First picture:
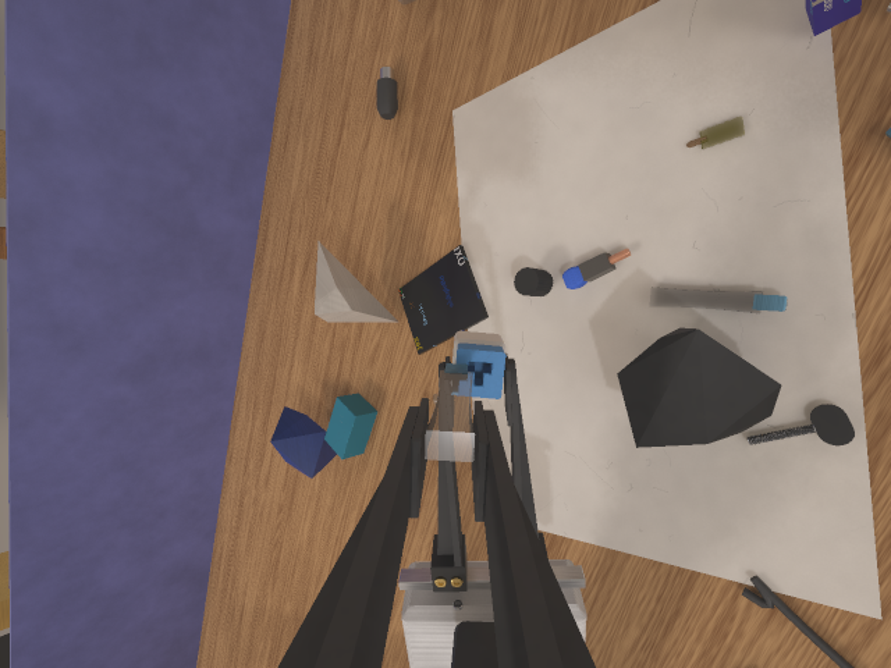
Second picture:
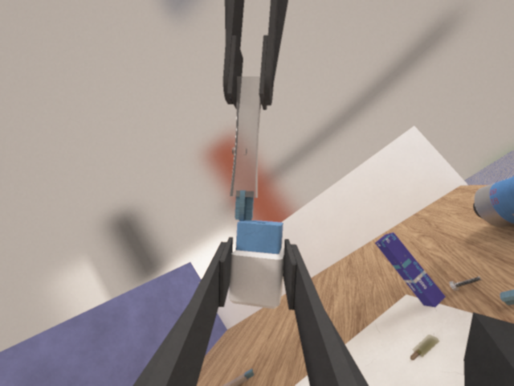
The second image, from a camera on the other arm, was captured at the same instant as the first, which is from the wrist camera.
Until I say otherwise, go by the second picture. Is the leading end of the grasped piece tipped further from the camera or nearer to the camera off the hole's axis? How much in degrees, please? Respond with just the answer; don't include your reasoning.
0°
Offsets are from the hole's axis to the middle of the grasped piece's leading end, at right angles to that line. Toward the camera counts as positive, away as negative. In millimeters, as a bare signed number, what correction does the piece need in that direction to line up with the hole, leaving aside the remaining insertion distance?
1
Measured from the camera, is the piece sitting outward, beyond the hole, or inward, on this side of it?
Outward
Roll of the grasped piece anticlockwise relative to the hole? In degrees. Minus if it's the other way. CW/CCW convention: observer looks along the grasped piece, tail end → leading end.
2
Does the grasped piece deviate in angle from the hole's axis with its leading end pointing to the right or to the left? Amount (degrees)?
right, 1°
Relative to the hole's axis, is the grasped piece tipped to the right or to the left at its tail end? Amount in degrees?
left, 1°
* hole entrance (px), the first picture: (479, 374)
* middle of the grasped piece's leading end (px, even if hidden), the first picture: (456, 373)
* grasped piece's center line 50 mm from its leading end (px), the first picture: (452, 420)
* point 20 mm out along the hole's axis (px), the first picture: (481, 389)
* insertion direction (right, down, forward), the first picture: [0.04, -0.18, 0.98]
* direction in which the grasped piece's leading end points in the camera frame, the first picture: [0.05, -0.18, 0.98]
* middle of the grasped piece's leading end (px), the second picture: (242, 220)
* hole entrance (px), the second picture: (261, 222)
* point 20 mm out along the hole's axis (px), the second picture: (264, 179)
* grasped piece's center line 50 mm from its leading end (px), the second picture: (248, 114)
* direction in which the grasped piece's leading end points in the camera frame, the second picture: [-0.05, 1.00, -0.03]
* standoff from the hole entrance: 0 mm
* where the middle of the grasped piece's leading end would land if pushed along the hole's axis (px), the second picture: (242, 220)
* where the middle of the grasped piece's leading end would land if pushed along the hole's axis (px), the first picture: (456, 373)
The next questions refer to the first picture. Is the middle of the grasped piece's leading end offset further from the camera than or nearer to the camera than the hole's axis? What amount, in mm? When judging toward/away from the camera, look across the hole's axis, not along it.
nearer, 1 mm
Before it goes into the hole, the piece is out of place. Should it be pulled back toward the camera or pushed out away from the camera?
Pushed out
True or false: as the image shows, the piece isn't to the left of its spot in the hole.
False
